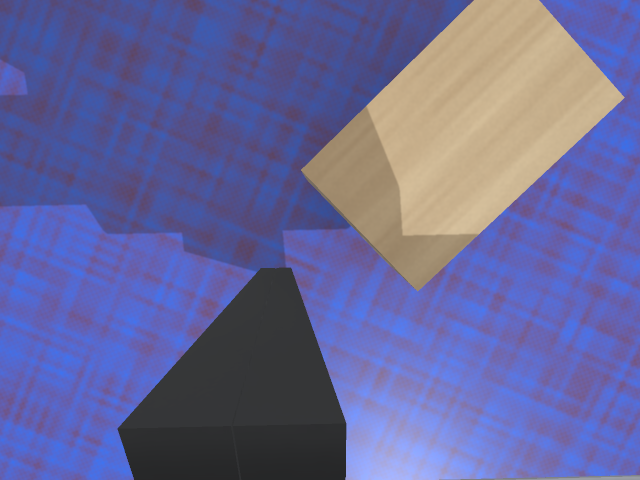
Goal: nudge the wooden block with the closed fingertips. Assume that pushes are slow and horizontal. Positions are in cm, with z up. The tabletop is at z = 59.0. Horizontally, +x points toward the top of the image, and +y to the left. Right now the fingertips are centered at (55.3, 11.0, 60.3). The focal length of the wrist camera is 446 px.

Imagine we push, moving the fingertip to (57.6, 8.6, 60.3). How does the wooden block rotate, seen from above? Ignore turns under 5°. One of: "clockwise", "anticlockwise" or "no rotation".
no rotation

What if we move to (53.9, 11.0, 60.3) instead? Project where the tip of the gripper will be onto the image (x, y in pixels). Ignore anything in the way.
(278, 348)

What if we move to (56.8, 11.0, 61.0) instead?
(274, 230)
